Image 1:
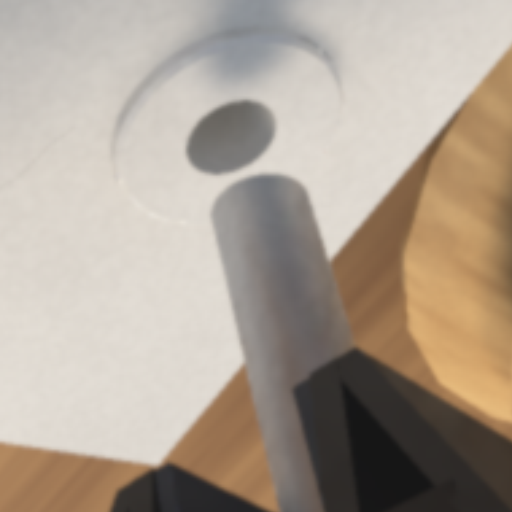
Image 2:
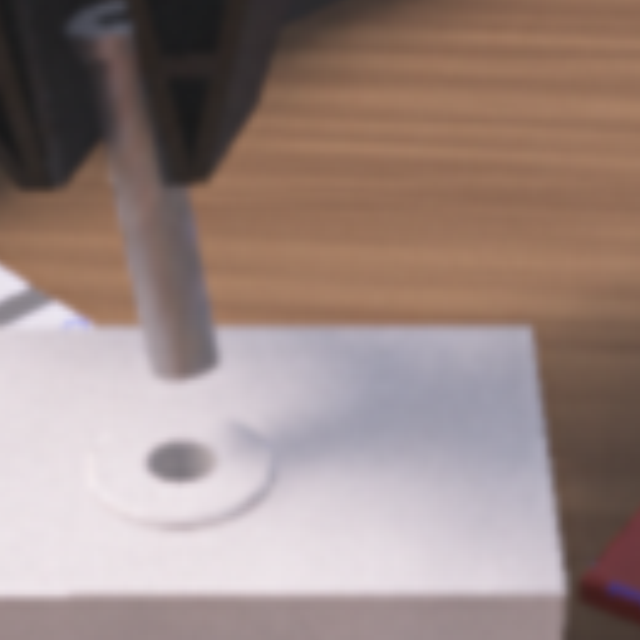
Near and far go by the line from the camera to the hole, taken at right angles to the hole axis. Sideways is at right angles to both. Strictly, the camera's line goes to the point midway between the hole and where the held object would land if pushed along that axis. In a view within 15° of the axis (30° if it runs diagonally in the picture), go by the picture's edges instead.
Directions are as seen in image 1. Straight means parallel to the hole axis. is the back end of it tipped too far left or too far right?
left
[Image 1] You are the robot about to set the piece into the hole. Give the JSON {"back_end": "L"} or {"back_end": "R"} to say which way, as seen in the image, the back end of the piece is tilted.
{"back_end": "L"}
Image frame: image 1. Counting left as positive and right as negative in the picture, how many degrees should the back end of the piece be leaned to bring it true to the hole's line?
-11°
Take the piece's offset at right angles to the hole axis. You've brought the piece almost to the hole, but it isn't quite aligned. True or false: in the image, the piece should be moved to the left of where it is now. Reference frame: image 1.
False
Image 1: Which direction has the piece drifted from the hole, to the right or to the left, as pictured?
It has drifted to the left.
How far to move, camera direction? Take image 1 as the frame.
2.2 mm away from the camera.
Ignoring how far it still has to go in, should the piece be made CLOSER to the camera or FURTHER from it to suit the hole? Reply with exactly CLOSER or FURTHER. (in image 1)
FURTHER
